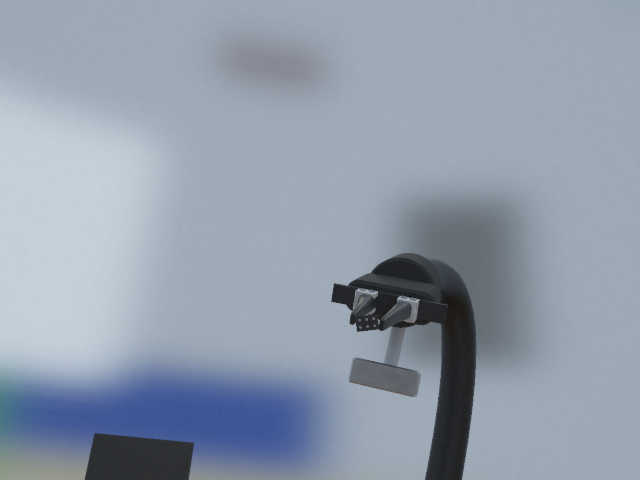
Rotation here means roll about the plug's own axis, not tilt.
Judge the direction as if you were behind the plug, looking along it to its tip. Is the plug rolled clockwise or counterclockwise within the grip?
Clockwise
